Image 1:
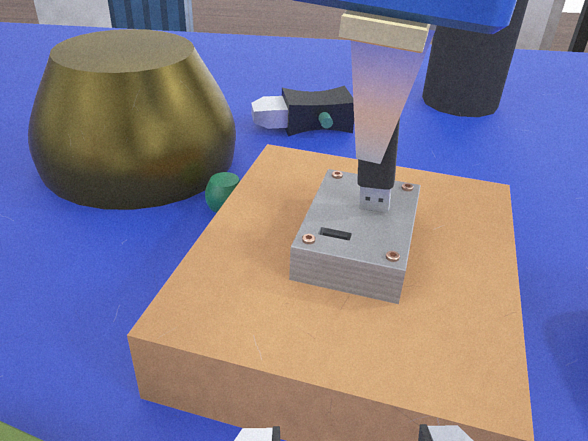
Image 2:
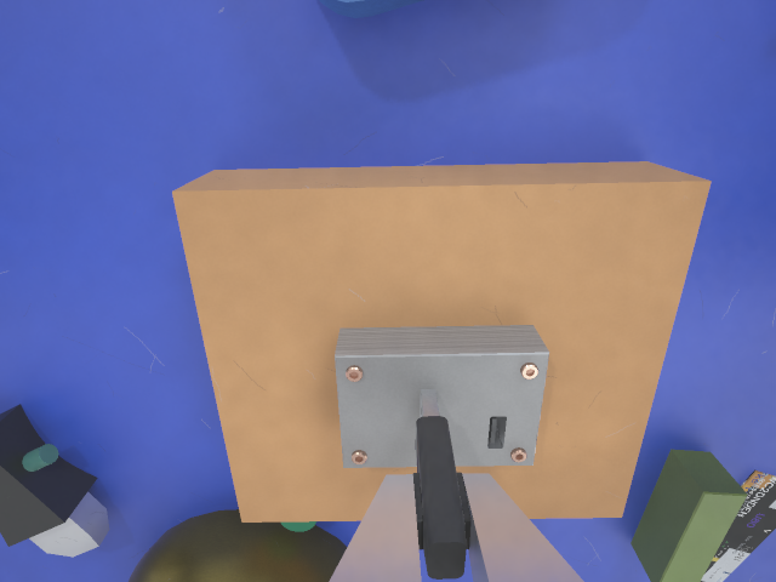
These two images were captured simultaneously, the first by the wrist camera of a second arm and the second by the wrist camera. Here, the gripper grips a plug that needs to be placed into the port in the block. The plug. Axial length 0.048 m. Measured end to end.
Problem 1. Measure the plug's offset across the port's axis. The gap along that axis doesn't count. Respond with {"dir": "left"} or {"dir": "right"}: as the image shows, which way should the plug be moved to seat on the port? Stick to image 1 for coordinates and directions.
{"dir": "left"}
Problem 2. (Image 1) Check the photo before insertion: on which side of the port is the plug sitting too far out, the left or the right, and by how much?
The right, 14.3 mm
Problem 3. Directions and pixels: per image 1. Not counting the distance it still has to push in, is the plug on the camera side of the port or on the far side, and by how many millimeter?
On the far side, 20.3 mm.
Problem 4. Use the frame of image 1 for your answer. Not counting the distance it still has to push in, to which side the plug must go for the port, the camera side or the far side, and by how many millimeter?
To the camera side, 20.3 mm.
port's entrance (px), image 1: (334, 233)
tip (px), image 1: (374, 208)
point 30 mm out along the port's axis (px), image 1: (341, 165)
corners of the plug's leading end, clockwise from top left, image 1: (361, 203), (389, 207), (388, 213), (359, 209)
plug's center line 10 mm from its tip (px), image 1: (375, 187)
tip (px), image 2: (427, 404)
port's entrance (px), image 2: (496, 432)
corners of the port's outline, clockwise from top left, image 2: (490, 416), (506, 416), (503, 448), (487, 448)
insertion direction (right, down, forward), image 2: [0.00, -0.41, 0.91]
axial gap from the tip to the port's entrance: 0.6 mm
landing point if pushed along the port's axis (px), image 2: (427, 402)
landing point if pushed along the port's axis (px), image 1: (374, 209)
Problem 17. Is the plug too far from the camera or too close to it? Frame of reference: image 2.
Too close to the camera, by 16.3 mm.
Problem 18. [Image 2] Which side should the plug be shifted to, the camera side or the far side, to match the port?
The far side, 16.3 mm.
